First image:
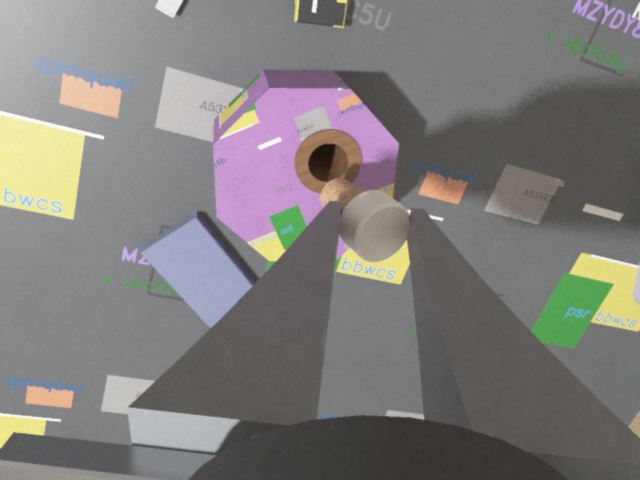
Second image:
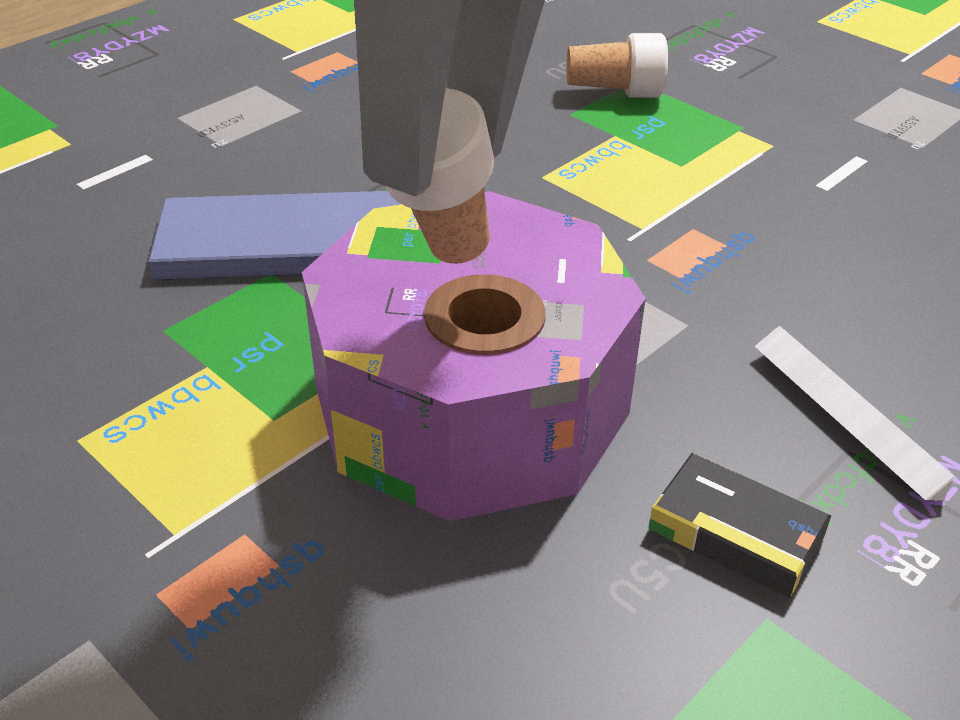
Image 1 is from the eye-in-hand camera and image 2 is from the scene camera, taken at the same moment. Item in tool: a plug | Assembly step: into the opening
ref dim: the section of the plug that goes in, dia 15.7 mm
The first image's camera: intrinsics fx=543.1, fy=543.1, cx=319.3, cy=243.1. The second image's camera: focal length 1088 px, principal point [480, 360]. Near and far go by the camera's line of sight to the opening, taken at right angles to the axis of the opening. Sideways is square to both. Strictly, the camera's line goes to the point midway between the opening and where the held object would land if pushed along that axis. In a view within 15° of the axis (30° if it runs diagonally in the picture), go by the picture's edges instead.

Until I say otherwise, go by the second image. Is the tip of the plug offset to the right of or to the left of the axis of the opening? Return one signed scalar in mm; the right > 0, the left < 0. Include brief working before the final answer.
Tip at [459, 239], opening at [484, 310]
Gap along the axis ≈ 17.0 mm
Pushed straight in, it lands at [459, 302]
Its miss has a component of 25.3 px to the left
Scale that way ≈ 4.54 px/mm
Offset = 25.3 / 4.54 = 5.6 mm
Final answer: -5.6

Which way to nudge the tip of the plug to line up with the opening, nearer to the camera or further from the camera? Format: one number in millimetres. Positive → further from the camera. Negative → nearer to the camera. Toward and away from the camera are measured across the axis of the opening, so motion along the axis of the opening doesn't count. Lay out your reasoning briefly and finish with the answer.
The second image: tip at [459, 239], opening at [484, 310]
The first image: tip at [335, 194], opening at [328, 163]
Let g be the gap along the axis, d the offset away from the second image's camera, and s the offset to the right in the second image
s ≈ -5.6 mm
In the second image it looks 15.0 mm out along the axis: 0.78 g + 0.63 d + 0.01 s = 15.0
In the first image it looks -2.9 mm across the axis (right is positive): -1.0 d - 0.01 s = -2.9
Solving: g = 16.9 mm, d = 3.0 mm
Final answer: -3.0

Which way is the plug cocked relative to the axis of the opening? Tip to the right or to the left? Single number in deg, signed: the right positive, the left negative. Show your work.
Tip at [459, 239]
20 mm back along its center line: [440, 174]
If it were straight, that would be at [459, 156]
The difference has a component of 18.1 px to the left
At about 5.07 px/mm, that's 18.1 / 5.07 = 3.6 mm
Its back end leans asin(3.6 / 20) = 10° that way, so its tip points to the right
Final answer: +10

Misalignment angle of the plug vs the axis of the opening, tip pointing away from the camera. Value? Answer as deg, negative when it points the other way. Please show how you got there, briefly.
If it were straight, the plug would be seen about 55° from end-on
It's seen about 41° from end-on
Its back end leans 55 - 41 = 14° nearer to the camera, so its tip points further from the camera
Final answer: +14
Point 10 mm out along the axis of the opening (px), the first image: [332, 171]
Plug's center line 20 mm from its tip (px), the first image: [363, 217]
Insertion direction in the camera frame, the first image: [-0.16, -0.47, 0.87]
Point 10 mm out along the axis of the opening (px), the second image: [485, 274]
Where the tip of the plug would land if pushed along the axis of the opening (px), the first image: [327, 177]
